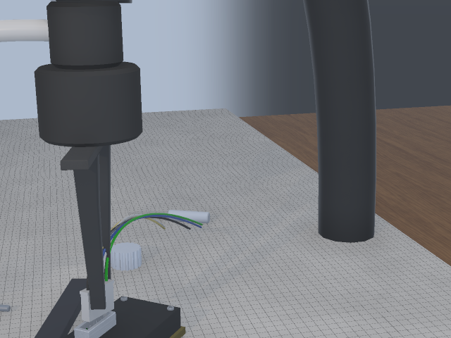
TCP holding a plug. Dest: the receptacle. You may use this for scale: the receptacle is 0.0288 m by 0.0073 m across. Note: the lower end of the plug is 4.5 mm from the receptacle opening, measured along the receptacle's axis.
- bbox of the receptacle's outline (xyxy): [79, 310, 110, 329]
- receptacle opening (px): (95, 319)
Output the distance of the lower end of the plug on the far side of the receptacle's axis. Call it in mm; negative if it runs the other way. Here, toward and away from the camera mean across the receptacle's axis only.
-1.6
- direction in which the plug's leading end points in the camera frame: [0.01, 0.98, 0.18]
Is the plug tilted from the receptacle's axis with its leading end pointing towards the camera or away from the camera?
towards
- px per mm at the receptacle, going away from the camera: 0.6
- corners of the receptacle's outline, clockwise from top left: (79, 327), (102, 310), (110, 312), (87, 329)
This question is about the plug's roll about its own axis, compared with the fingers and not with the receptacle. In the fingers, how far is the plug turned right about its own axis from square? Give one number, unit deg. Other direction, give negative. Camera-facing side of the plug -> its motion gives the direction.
-30
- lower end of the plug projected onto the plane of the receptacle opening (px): (98, 320)
